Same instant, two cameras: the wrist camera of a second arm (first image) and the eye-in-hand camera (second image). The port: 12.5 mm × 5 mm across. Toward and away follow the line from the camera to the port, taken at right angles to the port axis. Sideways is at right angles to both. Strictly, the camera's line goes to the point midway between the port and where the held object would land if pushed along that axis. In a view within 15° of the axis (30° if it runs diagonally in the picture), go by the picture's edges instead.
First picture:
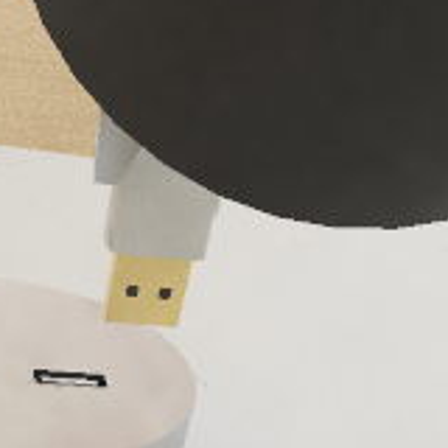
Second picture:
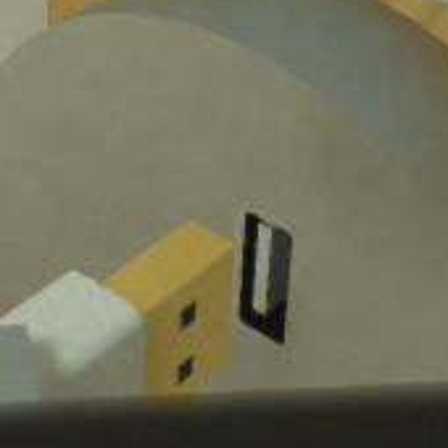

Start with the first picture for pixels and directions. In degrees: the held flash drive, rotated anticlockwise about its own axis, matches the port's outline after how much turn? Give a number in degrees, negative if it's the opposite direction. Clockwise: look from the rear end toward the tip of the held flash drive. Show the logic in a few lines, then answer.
Across its tip, its midline runs from [103, 316] to [175, 322]
Matched to the port, that would run from [103, 316] to [175, 322]
So it's rolled about 0°
Final answer: 0

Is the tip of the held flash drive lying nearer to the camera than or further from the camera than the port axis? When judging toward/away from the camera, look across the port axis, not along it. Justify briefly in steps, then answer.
The first picture: tip at [139, 319], port at [70, 378]
The second picture: tip at [209, 292], port at [264, 278]
Let g be the gap along the axis, d the offset away from the first picture's camera, and s the offset to the right in the first picture
s ≈ 9.4 mm
In the first picture it looks 11.2 mm out along the axis: 0.9 g + 0.44 d - 0.01 s = 11.2
In the second picture it looks -1.8 mm across the axis (down is positive): -0.93 d - 0.36 s = -1.8
Solving: g = 13.4 mm, d = -1.7 mm
Final answer: nearer

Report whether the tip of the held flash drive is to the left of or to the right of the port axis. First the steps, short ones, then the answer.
Tip at [139, 319], port at [70, 378]
Gap along the axis ≈ 13.5 mm
Pushed straight in, it lands at [124, 392]
Its miss has a component of 55.6 px to the right
Scale that way ≈ 5.91 px/mm
Offset = 55.6 / 5.91 = 9.4 mm
Final answer: right

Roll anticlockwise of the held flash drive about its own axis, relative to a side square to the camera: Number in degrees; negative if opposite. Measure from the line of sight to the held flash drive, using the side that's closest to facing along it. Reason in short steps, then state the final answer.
Across its tip, its midline runs from [103, 316] to [175, 322]
Square to the camera, that would run from [103, 312] to [176, 326]
So it's rolled about 13° anticlockwise
Final answer: 13

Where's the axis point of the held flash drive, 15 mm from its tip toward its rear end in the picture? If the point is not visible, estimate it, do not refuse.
[158, 230]

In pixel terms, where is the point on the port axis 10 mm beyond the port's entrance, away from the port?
[79, 325]

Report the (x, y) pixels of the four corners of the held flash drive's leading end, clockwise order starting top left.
[101, 310], [173, 316], [177, 328], [104, 322]

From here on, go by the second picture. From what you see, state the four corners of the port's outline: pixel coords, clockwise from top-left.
[245, 209], [293, 234], [283, 346], [238, 319]

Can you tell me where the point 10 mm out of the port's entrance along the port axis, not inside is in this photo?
[195, 334]

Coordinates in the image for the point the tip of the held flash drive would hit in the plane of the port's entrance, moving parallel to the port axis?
[307, 216]

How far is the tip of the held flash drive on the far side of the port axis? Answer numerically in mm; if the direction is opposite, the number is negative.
-9.4

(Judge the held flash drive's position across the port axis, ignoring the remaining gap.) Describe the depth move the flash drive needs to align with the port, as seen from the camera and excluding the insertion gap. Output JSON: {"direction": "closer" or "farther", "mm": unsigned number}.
{"direction": "farther", "mm": 9.4}
